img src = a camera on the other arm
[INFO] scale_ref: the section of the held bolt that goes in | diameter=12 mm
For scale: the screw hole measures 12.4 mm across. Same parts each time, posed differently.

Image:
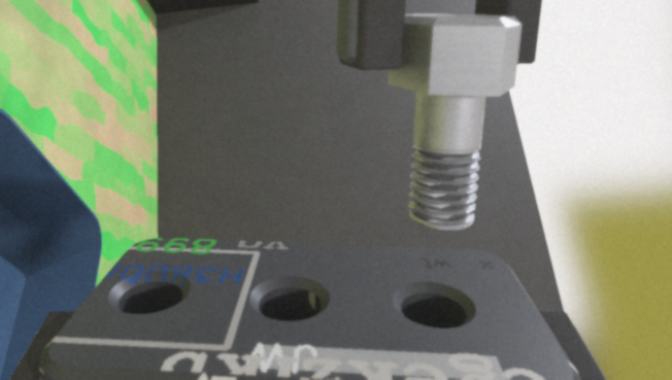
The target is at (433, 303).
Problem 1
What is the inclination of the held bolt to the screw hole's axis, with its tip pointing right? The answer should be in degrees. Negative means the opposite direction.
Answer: 0

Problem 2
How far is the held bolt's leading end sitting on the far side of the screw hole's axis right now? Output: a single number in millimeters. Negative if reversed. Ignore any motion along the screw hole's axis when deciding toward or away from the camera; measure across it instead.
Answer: 0.0

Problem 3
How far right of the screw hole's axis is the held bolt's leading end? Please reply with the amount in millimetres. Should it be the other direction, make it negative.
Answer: 0.0

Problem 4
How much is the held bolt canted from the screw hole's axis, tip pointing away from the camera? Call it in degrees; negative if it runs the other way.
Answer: 0
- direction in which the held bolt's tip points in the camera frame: [-0.01, 0.97, 0.24]
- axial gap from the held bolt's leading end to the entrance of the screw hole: 17.7 mm

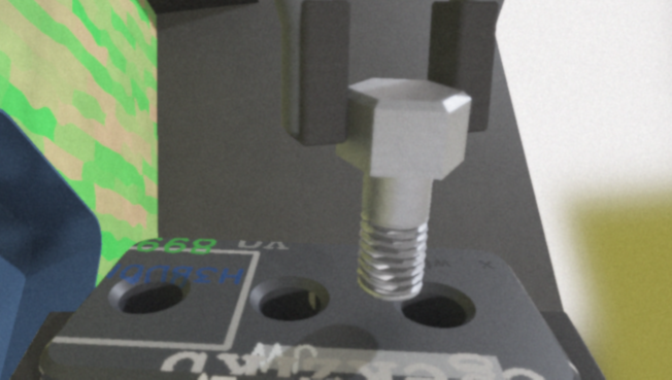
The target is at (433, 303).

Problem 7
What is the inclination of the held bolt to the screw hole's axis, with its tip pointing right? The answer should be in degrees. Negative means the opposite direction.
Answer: -1

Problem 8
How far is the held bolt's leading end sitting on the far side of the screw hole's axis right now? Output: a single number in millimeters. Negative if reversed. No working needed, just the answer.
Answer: -5.3

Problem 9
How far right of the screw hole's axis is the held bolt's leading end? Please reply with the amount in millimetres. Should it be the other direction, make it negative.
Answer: -8.5

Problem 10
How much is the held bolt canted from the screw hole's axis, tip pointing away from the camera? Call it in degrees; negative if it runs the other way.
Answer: +2
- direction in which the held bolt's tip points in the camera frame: [-0.03, 0.96, 0.28]
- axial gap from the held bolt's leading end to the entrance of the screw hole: 6.1 mm

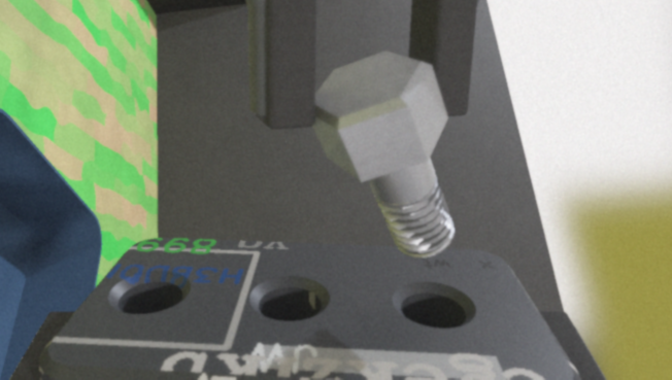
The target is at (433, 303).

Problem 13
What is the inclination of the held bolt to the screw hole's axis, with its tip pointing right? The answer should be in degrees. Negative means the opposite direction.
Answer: +18

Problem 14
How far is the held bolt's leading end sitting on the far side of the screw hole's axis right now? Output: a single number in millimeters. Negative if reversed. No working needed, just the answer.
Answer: +3.9

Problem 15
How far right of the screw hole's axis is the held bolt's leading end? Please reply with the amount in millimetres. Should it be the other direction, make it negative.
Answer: -2.6

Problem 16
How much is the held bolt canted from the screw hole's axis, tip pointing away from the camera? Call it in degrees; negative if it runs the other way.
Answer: +24
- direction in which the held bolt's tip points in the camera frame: [0.38, 0.78, 0.49]
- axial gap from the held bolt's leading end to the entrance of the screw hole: 11.9 mm

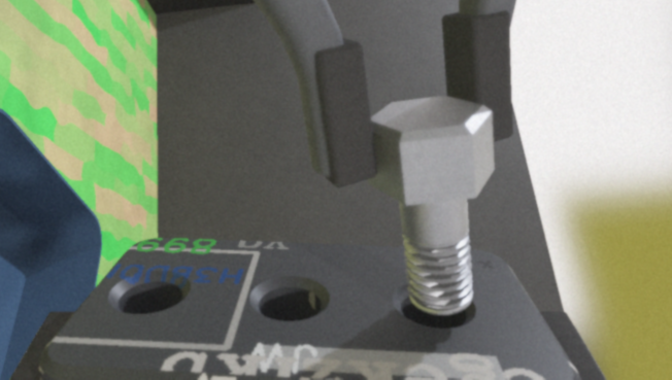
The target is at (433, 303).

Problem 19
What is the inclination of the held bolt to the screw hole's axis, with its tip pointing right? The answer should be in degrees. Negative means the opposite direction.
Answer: +8

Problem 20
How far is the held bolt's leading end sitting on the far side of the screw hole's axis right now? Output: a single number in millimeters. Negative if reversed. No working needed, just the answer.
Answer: -1.4

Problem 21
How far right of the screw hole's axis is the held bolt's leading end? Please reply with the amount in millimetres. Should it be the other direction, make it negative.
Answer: +1.1

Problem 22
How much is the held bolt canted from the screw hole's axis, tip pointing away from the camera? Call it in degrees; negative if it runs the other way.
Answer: +7
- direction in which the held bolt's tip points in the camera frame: [0.15, 0.94, 0.31]
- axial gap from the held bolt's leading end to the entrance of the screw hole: 2.7 mm

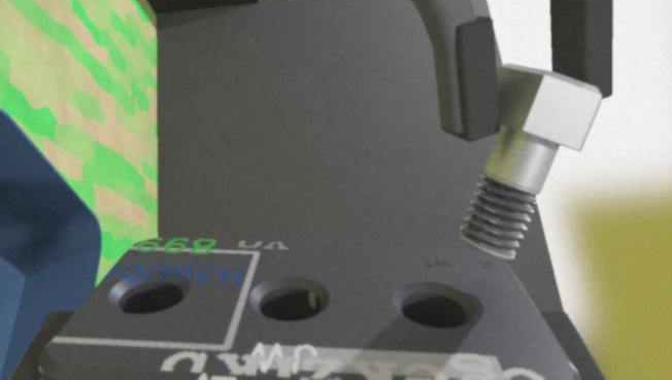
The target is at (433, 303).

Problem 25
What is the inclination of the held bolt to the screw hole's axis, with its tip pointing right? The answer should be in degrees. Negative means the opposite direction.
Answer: -15

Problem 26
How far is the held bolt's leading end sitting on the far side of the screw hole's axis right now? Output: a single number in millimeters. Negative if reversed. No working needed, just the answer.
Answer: +11.9

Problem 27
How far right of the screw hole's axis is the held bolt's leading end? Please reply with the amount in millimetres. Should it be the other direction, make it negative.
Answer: +8.7

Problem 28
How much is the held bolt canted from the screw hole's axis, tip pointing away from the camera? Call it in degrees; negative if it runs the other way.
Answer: -13
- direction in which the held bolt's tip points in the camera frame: [-0.33, 0.94, 0.10]
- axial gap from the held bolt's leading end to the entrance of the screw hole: 7.7 mm

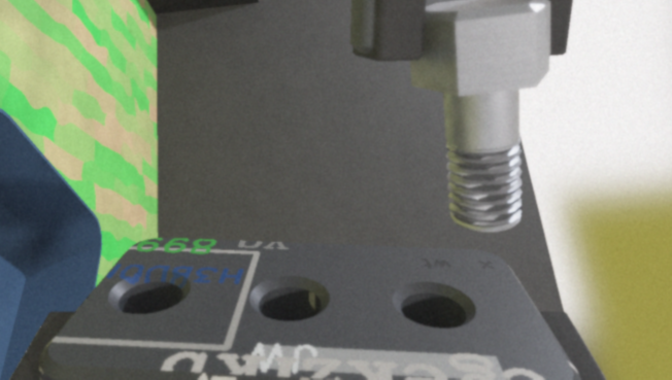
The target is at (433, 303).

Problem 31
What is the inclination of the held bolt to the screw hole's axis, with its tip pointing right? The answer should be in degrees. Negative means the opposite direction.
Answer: +7

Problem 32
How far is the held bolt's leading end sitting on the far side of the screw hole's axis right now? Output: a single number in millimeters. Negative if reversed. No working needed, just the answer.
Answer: -3.0

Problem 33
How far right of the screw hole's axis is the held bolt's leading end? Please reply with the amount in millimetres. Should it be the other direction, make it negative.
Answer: +7.5

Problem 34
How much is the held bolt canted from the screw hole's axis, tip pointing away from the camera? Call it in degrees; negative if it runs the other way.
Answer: +5
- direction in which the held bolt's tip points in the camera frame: [0.13, 0.95, 0.29]
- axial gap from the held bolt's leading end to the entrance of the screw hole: 20.3 mm

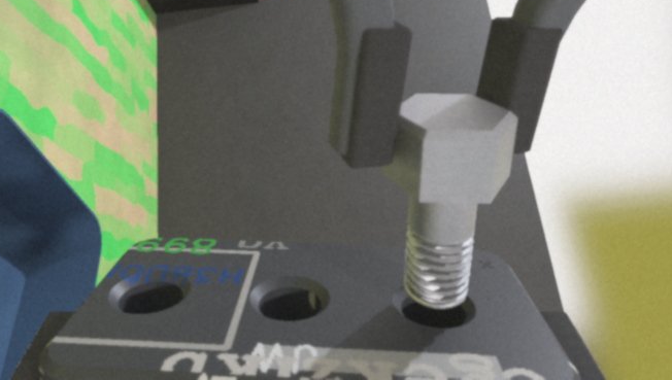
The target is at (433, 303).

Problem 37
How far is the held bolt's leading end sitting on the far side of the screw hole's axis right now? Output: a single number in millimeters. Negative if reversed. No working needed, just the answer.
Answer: 0.0

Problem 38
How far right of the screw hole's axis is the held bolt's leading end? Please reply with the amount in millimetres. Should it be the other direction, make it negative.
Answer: 0.0

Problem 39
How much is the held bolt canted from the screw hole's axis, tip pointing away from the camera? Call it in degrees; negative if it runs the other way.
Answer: +9
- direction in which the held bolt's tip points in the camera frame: [0.02, 0.92, 0.39]
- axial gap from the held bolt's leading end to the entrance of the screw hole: 3.2 mm

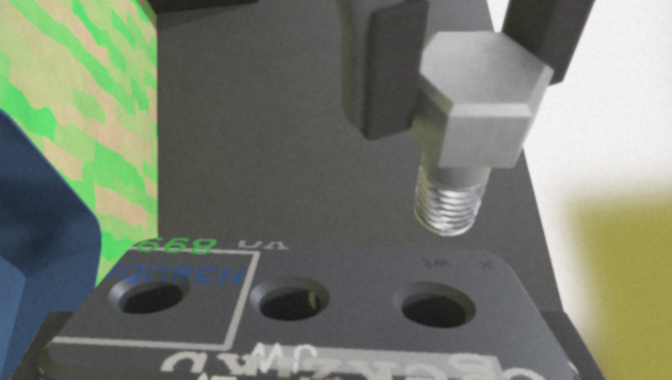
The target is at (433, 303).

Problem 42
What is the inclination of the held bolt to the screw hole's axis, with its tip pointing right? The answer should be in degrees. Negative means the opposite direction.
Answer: -5

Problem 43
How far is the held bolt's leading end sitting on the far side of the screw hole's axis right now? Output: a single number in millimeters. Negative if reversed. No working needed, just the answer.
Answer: +5.6

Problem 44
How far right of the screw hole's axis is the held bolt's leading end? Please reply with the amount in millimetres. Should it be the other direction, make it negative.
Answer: +0.5

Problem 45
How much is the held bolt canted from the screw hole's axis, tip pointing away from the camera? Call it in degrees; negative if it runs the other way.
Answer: +31
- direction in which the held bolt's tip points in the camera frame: [0.05, 0.70, 0.71]
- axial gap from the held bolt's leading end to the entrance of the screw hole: 16.7 mm
